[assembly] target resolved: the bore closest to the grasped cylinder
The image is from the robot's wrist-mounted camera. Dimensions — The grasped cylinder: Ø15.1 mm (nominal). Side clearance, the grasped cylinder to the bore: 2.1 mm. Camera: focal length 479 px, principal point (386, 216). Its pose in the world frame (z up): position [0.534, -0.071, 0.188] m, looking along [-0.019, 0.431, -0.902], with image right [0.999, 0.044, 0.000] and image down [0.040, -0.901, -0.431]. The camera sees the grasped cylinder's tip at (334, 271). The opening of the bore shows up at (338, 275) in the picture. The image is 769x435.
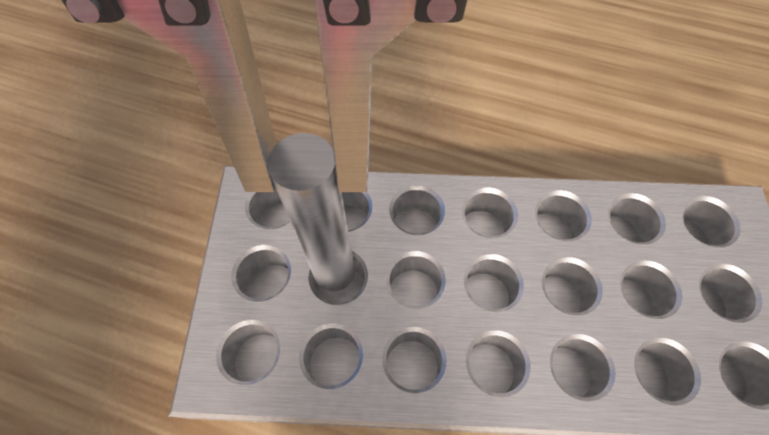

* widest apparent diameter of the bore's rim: 53 px
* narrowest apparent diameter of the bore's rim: 49 px
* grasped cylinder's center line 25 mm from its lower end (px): (326, 246)
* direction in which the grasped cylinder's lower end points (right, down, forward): [0.00, 0.43, 0.90]
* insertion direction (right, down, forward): [0.00, 0.43, 0.90]
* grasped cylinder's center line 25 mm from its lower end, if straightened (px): (326, 246)
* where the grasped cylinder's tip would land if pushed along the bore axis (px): (334, 272)

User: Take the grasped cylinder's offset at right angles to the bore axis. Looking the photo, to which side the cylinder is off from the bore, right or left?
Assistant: Left

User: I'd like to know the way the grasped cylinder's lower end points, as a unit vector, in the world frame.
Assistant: [0.00, 0.00, -1.00]

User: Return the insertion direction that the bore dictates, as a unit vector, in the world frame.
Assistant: [0.00, 0.00, -1.00]

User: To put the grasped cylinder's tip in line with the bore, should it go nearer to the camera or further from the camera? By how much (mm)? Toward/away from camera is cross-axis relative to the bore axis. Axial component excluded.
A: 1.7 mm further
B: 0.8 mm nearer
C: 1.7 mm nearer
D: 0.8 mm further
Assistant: C

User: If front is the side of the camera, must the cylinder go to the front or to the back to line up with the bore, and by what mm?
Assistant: To the front, 1.7 mm.

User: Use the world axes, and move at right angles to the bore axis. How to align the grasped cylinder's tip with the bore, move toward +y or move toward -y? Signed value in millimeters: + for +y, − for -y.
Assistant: -1.3
